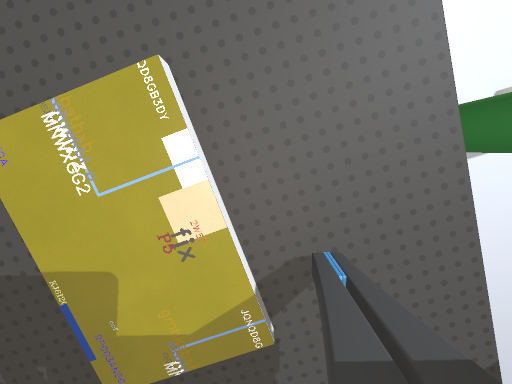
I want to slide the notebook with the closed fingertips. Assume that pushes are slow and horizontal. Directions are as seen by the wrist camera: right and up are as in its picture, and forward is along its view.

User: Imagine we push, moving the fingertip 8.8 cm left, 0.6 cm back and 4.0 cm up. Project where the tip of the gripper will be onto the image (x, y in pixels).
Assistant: [154, 185]

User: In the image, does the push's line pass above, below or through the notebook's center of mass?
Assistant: Above it

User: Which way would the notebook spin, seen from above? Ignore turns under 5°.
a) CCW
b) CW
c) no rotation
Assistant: a
